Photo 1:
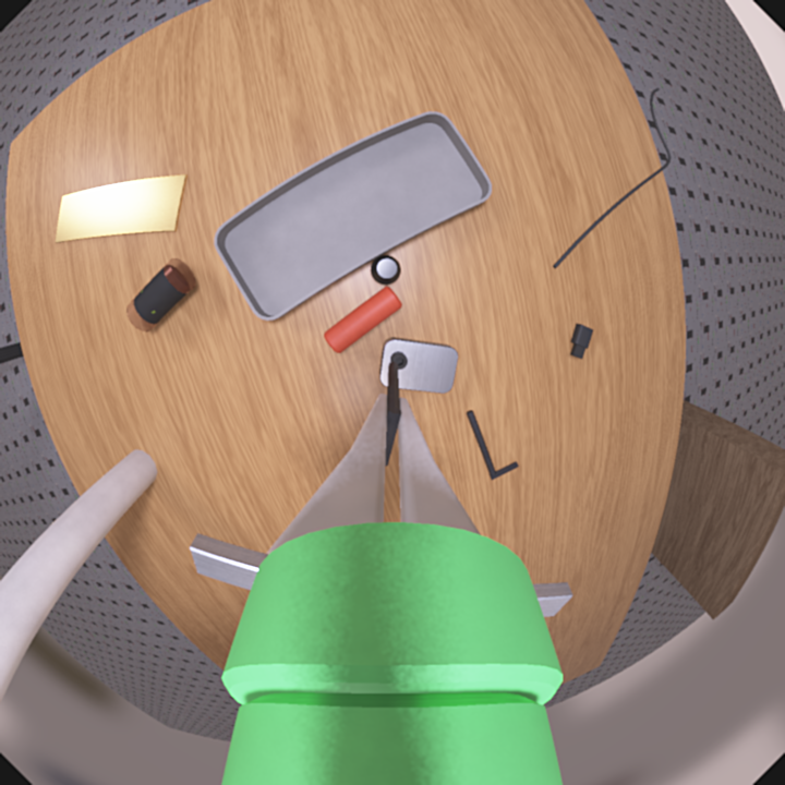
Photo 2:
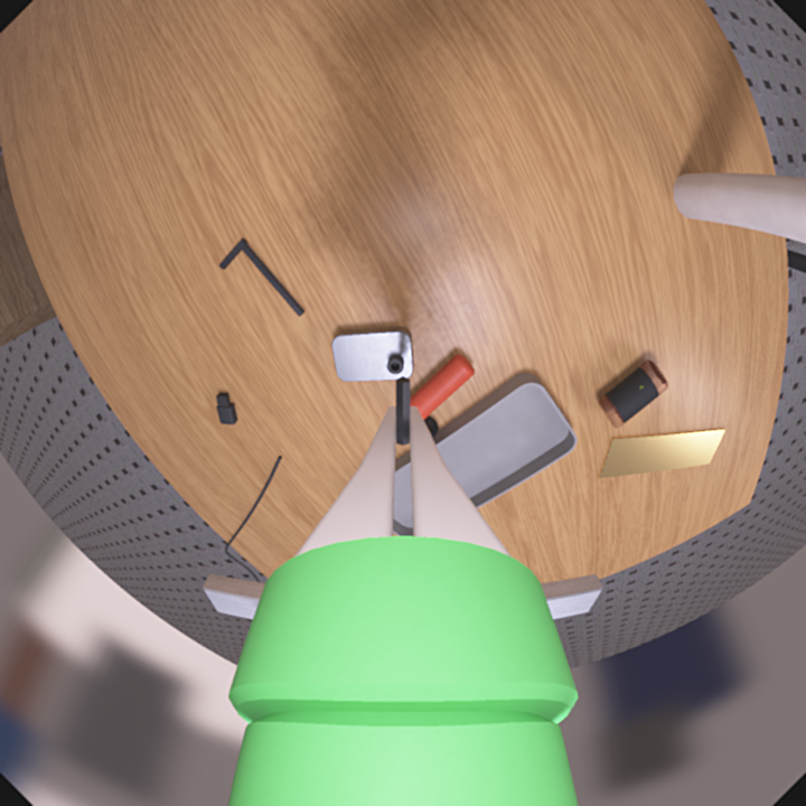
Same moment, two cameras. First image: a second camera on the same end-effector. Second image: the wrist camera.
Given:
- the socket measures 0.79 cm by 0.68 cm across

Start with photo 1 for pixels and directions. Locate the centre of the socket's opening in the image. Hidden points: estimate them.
[399, 361]
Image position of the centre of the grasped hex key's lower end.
[393, 365]
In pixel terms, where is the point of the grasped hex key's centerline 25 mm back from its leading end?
[393, 378]
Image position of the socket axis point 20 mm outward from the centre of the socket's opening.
[402, 366]
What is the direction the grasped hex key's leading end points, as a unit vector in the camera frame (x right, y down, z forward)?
[0.00, -0.39, 0.92]
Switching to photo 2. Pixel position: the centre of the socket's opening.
[395, 367]
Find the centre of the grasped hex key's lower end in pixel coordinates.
[403, 380]
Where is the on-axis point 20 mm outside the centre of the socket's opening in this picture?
[392, 378]
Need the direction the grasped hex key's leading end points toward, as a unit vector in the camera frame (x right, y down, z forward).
[0.00, -0.39, 0.92]
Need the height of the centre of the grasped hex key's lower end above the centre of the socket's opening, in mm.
23.2
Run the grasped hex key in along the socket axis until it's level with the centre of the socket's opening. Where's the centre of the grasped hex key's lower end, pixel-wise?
[404, 367]
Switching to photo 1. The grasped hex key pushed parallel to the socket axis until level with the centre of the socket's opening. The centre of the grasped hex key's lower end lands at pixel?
[390, 359]
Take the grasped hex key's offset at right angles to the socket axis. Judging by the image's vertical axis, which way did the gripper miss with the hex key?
Up
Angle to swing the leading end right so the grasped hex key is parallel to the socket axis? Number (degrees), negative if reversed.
-5
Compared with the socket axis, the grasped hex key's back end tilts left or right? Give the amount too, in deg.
5° left
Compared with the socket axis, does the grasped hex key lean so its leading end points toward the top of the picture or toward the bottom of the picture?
Up
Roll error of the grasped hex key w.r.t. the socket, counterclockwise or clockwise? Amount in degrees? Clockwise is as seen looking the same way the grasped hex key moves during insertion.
Unclear from this view: somewhere between 27° clockwise and 0°. A closer look or another angle would help.
